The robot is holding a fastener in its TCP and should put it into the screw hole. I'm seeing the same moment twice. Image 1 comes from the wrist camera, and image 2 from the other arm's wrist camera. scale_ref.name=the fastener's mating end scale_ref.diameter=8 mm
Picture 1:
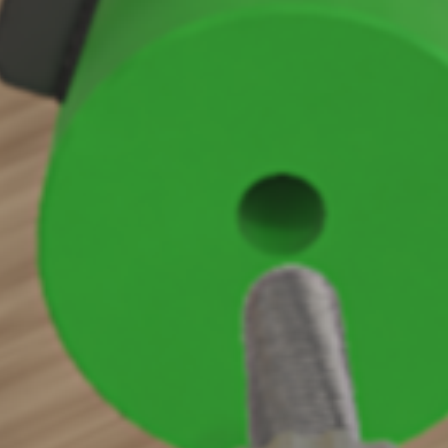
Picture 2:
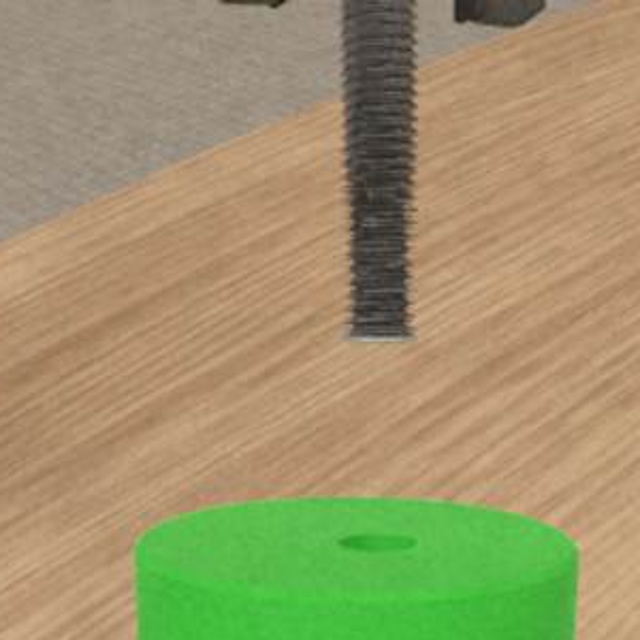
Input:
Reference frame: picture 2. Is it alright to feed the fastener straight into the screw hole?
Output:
Yes. It's lined up and straight, so push it straight in.
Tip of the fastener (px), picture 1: (291, 308)
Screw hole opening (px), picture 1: (281, 215)
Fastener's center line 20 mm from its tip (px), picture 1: (302, 422)
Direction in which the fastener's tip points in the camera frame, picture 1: [-0.01, -0.44, 0.90]
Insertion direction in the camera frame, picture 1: [-0.01, -0.44, 0.90]
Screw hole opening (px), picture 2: (377, 542)
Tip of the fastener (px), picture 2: (379, 341)
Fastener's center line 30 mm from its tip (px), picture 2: (378, 43)
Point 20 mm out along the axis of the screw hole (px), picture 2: (379, 346)
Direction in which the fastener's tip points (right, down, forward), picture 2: [0.01, 0.96, 0.28]
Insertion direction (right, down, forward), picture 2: [0.01, 0.96, 0.28]
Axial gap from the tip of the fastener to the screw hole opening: 21 mm
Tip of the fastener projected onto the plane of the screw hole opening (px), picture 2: (377, 542)
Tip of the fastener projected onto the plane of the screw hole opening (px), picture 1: (281, 215)
